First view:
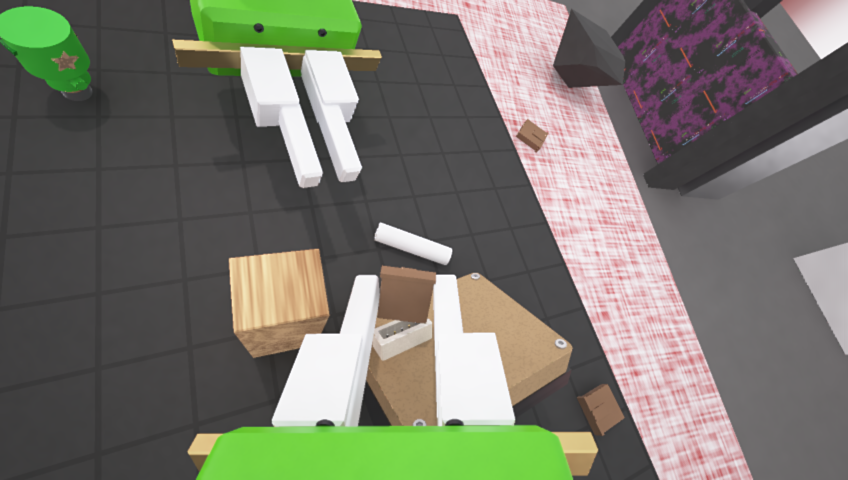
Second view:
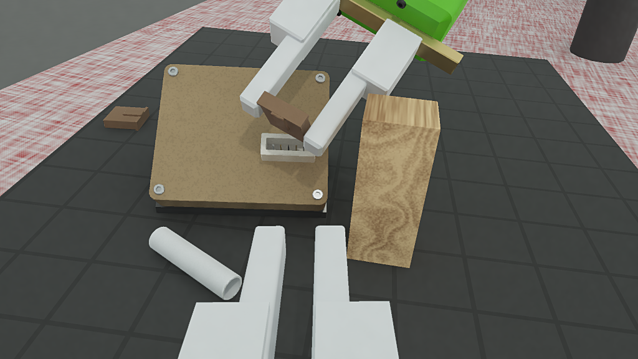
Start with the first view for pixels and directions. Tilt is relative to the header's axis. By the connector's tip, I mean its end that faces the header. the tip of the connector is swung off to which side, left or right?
left
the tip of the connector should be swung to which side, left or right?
right
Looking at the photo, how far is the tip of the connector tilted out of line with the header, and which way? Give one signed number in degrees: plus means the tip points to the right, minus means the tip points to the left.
-9.7°
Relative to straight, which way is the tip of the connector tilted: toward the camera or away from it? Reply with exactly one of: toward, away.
toward
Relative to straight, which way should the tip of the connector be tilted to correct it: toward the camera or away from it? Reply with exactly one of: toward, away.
away
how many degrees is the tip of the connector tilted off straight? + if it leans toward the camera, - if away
+4.2°
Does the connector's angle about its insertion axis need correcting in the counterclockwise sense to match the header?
Yes.
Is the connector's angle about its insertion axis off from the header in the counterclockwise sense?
No.
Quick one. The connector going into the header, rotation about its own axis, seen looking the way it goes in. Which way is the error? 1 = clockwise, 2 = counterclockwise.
1
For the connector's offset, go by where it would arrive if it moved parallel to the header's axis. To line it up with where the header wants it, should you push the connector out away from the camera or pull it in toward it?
Push out
